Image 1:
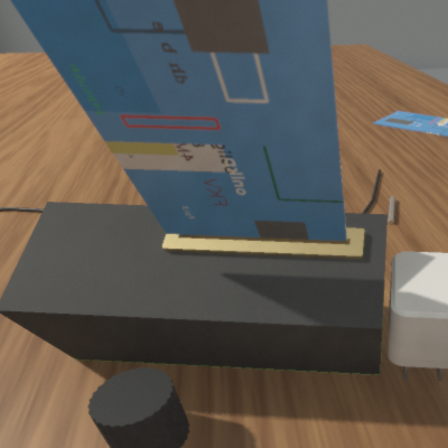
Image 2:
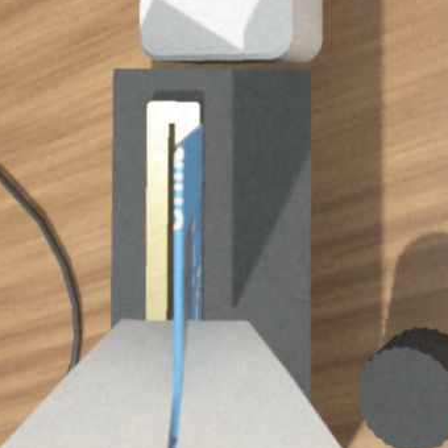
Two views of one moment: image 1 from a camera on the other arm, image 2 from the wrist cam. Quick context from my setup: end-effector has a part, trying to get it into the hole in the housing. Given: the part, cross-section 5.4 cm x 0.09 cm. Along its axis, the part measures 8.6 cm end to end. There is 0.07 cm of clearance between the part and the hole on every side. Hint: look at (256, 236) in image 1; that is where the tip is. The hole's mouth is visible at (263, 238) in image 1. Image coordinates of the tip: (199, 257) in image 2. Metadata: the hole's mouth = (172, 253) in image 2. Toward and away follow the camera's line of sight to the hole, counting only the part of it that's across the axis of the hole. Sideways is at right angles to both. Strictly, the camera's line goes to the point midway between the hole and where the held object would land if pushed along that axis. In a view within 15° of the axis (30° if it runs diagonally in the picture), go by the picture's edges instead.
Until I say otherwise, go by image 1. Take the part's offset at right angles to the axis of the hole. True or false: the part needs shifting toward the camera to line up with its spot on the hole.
False
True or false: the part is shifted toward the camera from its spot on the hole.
True
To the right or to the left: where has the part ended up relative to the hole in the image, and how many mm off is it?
To the left, 2.0 mm
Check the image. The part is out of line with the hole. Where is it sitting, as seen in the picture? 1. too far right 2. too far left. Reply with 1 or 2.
2
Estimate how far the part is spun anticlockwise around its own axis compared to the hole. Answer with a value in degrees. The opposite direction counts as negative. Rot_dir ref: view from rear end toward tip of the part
0.0
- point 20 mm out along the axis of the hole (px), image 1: (247, 192)
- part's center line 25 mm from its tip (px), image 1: (231, 171)
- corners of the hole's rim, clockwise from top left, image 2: (167, 122), (178, 122), (176, 385), (165, 385)
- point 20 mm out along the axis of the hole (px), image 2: (166, 270)
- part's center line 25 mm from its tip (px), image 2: (195, 282)
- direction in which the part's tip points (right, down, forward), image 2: [0.03, 0.04, 1.00]
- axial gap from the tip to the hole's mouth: 8.5 mm
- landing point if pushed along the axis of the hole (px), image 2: (200, 250)
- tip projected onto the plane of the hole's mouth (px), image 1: (262, 253)
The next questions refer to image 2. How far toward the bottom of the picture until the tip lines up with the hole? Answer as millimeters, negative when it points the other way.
0.6
